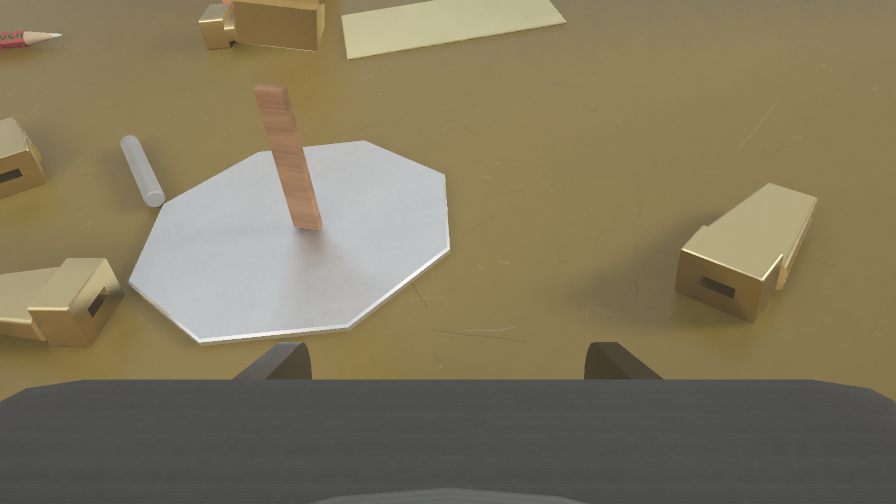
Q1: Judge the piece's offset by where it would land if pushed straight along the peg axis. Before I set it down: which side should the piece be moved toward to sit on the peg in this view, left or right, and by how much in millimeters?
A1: Left, 6.0 millimeters

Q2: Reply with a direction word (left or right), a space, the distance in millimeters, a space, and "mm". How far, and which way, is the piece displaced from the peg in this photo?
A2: right 6.0 mm

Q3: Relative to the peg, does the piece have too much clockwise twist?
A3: No.

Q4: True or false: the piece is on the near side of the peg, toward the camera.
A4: False

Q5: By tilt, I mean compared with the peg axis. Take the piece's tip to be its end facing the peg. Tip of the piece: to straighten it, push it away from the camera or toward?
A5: Toward

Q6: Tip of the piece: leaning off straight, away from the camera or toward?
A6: Away

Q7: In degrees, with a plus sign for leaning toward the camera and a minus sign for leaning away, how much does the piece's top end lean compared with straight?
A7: +8°

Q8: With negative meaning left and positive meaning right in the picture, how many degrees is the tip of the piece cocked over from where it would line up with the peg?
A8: -10°

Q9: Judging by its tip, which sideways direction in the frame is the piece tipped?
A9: Left
